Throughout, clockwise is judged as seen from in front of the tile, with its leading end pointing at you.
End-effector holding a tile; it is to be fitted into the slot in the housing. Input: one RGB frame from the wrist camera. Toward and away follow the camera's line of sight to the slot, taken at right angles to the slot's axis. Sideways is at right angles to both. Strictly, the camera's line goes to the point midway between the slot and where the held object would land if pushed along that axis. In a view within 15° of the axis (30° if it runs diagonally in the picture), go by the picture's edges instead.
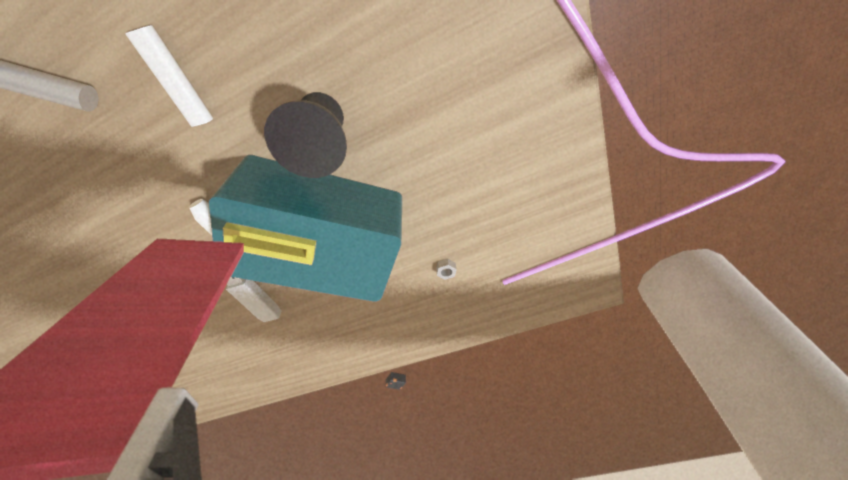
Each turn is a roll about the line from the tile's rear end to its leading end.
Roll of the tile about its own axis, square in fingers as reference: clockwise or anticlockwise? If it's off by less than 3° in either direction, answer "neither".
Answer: Anticlockwise
